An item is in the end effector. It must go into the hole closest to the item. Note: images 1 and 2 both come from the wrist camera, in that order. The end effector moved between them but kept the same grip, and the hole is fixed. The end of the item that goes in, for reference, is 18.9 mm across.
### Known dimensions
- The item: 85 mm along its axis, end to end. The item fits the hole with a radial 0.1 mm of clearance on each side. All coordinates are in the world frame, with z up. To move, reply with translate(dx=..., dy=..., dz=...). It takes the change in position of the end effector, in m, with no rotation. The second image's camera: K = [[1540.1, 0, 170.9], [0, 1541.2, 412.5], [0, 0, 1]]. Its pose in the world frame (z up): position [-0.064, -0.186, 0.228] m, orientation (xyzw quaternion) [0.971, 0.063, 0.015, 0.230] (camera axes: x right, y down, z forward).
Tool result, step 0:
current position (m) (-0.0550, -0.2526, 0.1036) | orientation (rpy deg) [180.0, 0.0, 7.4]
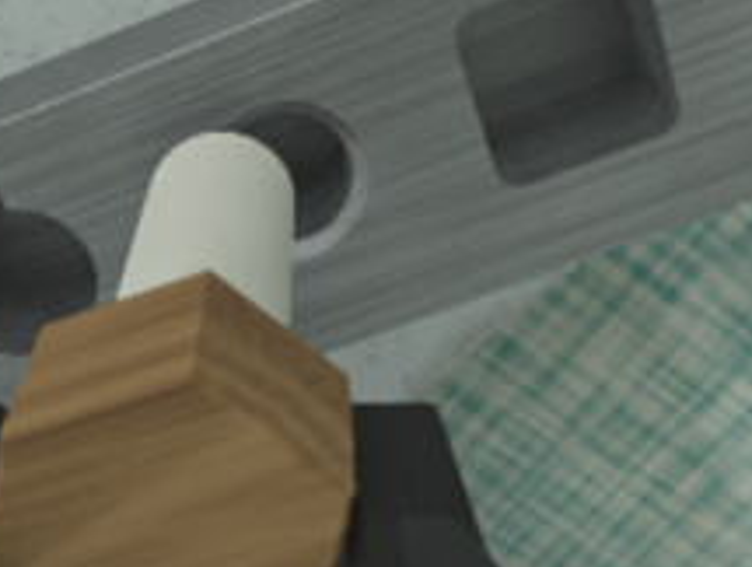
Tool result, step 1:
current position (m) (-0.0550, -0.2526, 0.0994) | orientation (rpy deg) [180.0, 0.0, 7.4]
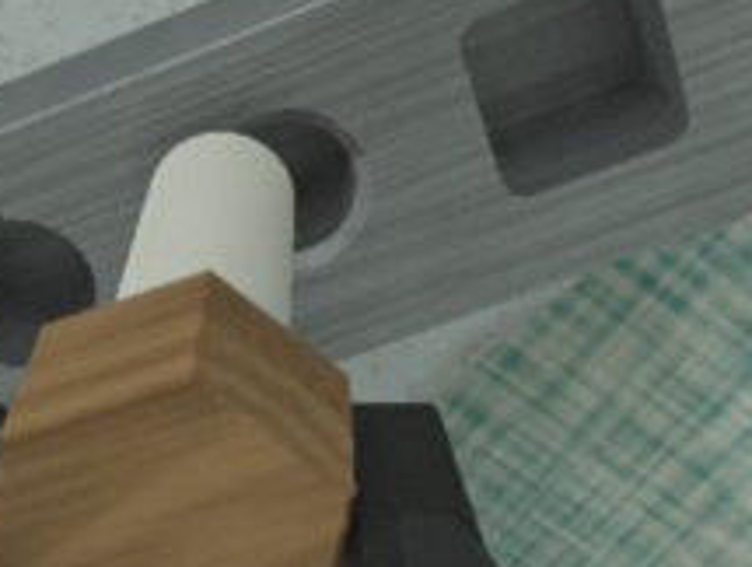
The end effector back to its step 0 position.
translate(dx=0.0000, dy=0.0000, dz=0.0042)
